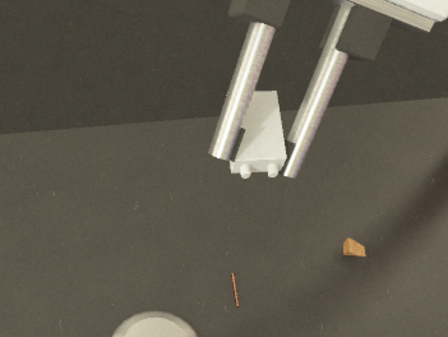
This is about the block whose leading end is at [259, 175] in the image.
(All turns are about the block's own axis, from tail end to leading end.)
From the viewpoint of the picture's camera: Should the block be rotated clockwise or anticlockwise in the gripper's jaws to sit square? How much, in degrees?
18° clockwise
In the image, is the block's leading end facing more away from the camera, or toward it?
Toward
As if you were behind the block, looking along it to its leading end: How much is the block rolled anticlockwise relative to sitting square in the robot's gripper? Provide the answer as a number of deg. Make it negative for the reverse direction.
-18
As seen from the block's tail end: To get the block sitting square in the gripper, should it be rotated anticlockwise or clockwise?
Anticlockwise
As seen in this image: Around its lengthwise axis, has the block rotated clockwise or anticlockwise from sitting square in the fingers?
Anticlockwise
